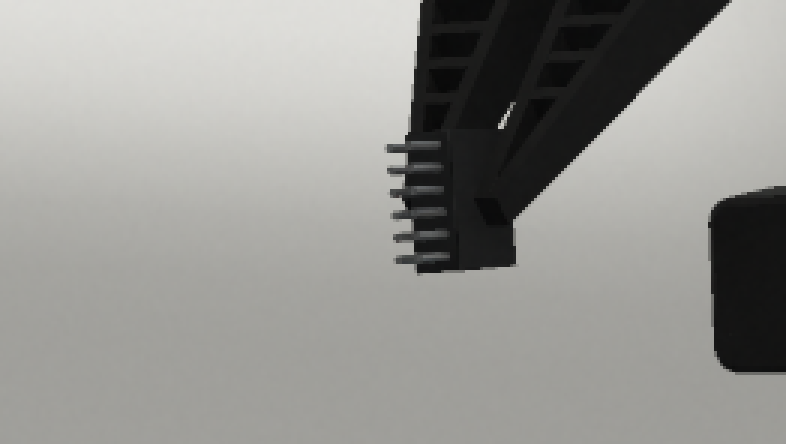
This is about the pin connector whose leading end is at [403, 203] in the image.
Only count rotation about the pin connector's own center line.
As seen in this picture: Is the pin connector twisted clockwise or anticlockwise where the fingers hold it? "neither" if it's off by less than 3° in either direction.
Anticlockwise
